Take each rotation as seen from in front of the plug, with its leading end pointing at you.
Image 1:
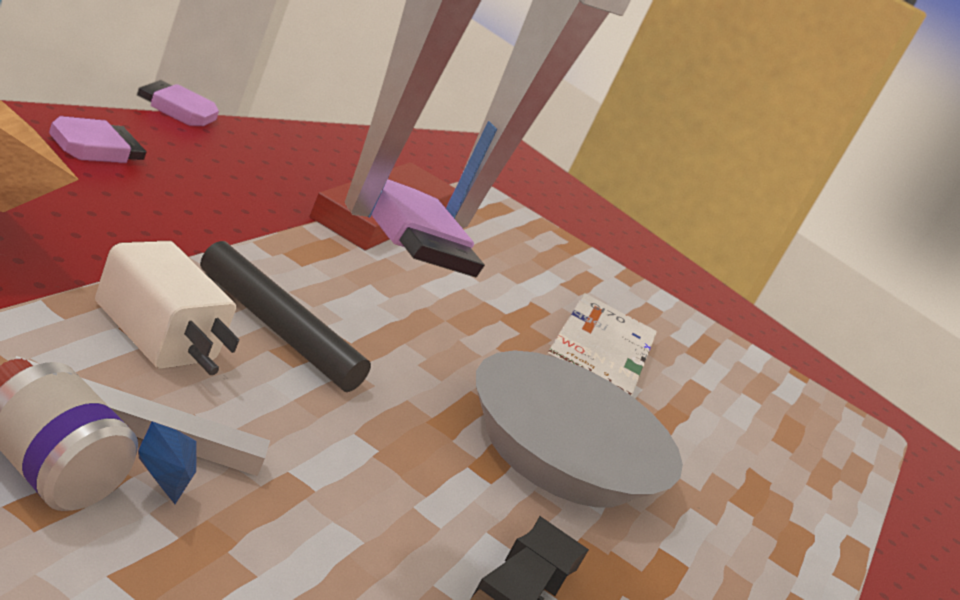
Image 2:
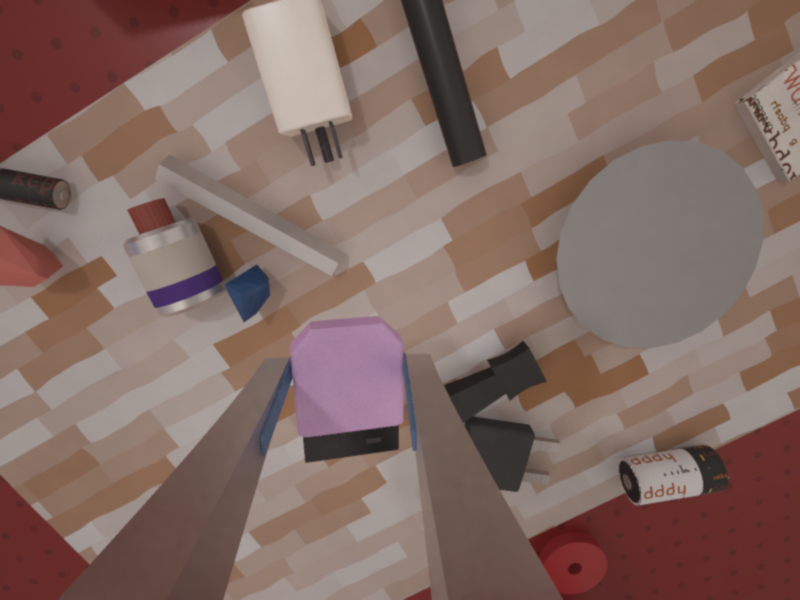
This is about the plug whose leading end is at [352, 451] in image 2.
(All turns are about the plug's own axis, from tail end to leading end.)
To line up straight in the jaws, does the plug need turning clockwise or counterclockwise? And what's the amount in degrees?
10° counterclockwise
